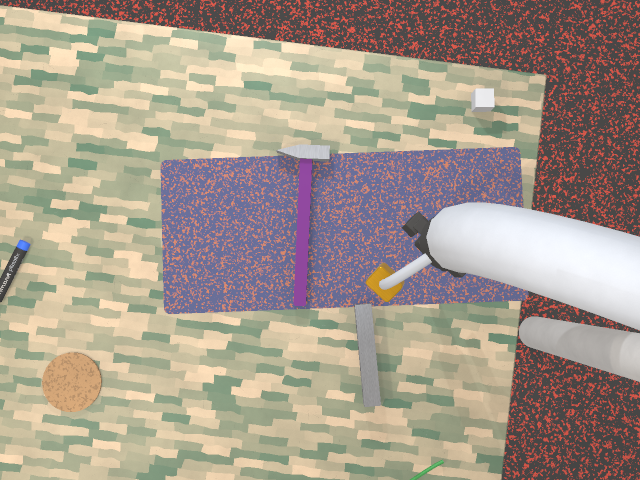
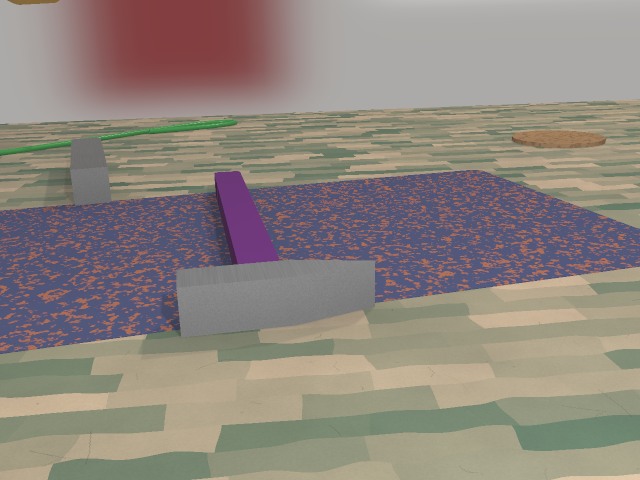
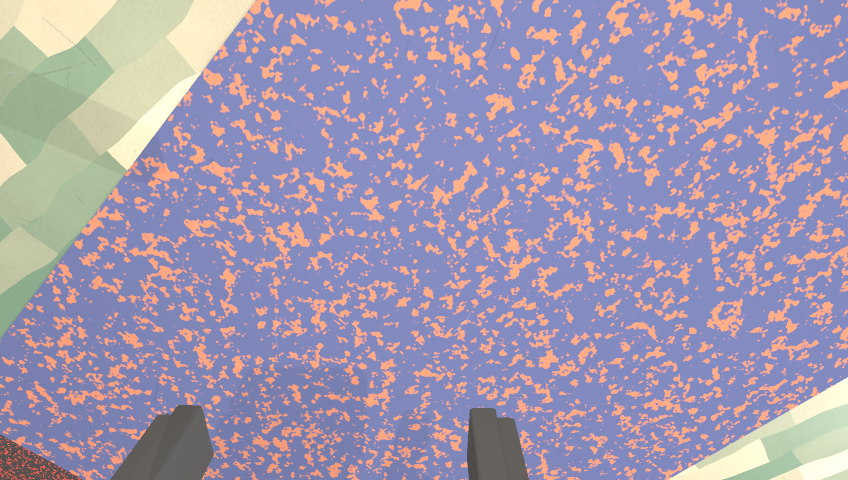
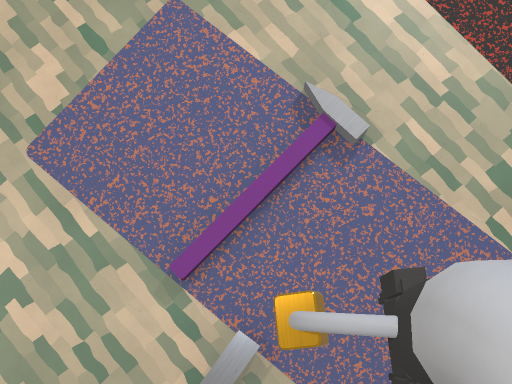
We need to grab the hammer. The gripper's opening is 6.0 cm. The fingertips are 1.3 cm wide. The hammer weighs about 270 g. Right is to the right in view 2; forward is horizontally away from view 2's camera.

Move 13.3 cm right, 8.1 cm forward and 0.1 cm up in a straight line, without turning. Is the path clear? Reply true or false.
true
